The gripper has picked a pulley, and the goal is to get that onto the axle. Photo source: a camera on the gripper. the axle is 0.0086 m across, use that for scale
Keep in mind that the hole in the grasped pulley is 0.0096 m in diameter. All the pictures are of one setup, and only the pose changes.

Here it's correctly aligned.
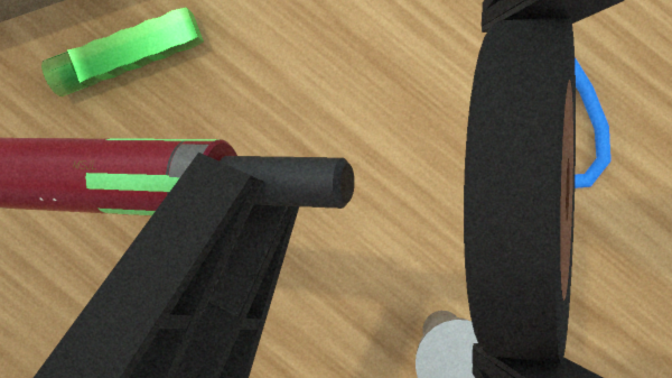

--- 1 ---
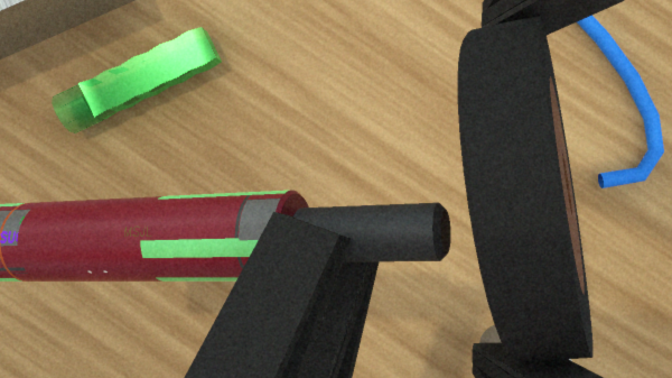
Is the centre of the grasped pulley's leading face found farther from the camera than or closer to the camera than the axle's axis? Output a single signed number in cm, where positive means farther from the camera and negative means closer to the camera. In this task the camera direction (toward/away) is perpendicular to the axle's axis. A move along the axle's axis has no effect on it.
+0.9
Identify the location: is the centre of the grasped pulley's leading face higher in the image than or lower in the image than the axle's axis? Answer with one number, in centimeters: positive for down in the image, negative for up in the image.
-0.5
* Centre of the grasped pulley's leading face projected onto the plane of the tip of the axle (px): (456, 195)
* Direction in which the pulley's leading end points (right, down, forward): [-0.94, 0.15, 0.31]
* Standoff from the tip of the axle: 0.6 cm

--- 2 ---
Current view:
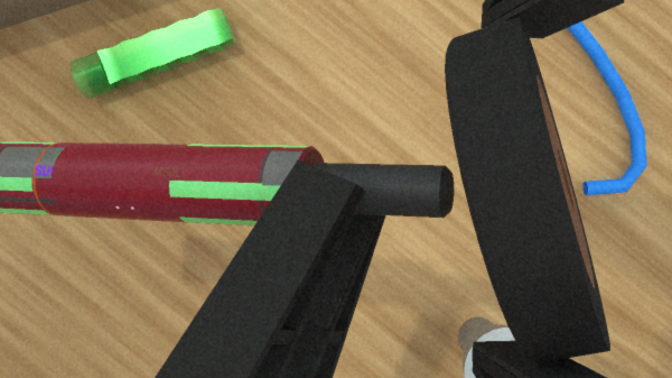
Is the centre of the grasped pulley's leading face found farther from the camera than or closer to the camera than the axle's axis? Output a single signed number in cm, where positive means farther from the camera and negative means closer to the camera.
-0.2
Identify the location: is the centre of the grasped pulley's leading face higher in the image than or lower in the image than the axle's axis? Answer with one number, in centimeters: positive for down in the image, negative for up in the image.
+0.1
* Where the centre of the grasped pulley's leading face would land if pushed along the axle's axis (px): (447, 195)
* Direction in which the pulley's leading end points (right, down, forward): [-0.92, 0.25, 0.30]
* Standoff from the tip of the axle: 0.8 cm

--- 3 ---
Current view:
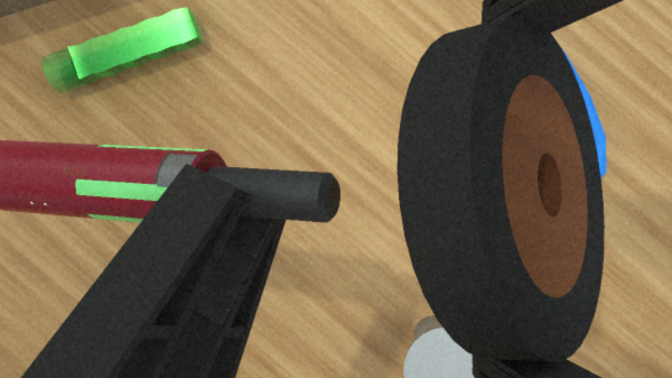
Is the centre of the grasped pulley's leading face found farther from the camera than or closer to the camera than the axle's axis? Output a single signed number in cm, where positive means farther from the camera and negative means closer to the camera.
0.0
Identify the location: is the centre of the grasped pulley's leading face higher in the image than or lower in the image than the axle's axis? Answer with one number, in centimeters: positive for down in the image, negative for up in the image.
-0.3
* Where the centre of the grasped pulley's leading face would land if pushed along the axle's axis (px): (335, 182)
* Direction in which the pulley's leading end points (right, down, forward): [-0.81, 0.11, 0.57]
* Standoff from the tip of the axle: 2.5 cm

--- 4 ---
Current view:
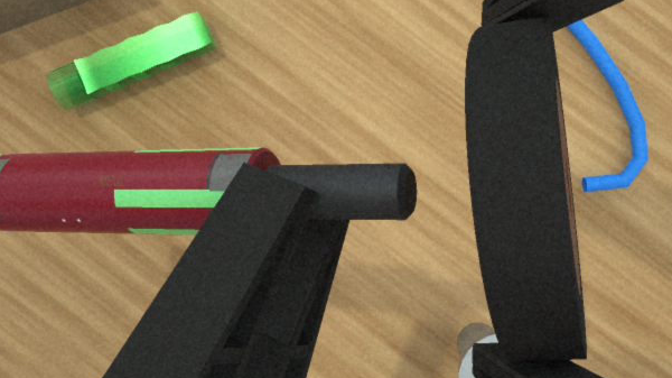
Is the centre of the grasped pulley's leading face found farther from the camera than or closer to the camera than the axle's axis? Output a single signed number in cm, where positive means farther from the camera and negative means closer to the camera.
+0.8
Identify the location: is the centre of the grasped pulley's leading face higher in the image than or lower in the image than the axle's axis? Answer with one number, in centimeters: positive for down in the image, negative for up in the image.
0.0
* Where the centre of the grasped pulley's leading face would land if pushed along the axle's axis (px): (424, 192)
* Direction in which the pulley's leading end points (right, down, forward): [-0.95, 0.11, 0.29]
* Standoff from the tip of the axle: 1.1 cm

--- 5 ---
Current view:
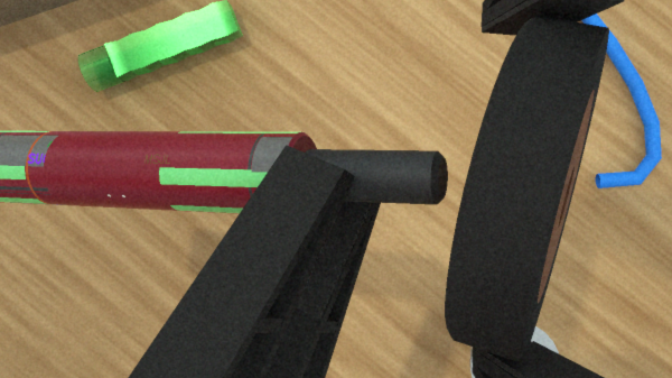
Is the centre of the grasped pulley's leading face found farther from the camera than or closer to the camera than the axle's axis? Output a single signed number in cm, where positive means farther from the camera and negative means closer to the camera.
+0.1
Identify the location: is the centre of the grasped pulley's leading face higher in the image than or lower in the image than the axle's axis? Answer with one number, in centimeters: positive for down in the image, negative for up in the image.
0.0
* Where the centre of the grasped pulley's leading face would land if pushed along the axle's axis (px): (445, 178)
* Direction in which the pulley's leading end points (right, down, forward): [-0.92, -0.24, 0.31]
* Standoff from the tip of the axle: 0.8 cm

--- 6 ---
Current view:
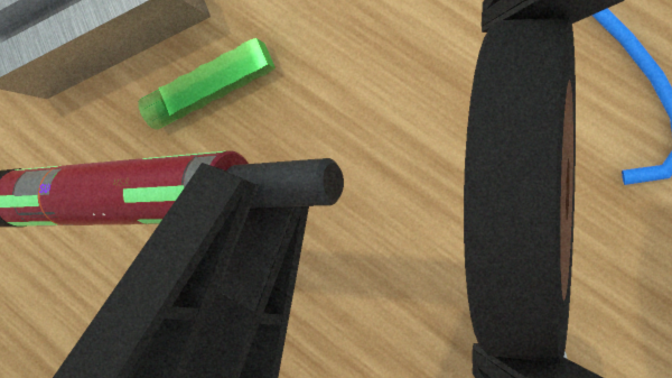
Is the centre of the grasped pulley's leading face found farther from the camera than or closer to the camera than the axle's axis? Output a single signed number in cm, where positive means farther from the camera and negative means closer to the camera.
0.0
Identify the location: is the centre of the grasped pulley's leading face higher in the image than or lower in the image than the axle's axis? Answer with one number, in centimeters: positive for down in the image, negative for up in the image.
+0.2
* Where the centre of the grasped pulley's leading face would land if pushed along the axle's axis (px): (334, 194)
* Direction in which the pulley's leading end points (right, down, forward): [-0.95, -0.02, 0.32]
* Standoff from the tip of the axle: 3.0 cm

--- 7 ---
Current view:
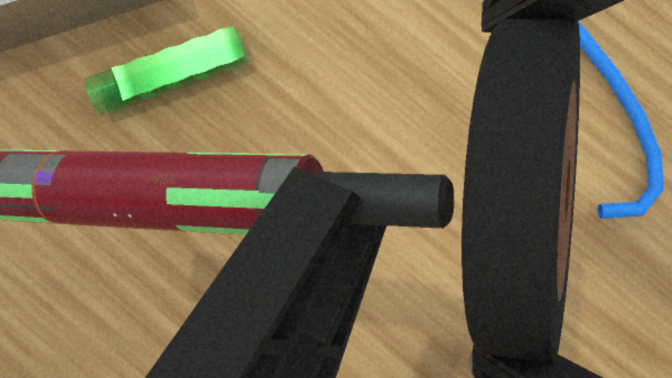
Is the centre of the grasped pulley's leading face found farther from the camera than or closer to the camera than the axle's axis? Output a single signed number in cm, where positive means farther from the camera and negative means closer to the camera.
+0.1
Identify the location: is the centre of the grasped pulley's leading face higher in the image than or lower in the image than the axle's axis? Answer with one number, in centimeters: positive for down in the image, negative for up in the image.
-0.3
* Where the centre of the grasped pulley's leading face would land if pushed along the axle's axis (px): (451, 184)
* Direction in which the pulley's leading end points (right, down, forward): [-0.94, -0.06, 0.32]
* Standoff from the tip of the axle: 0.7 cm
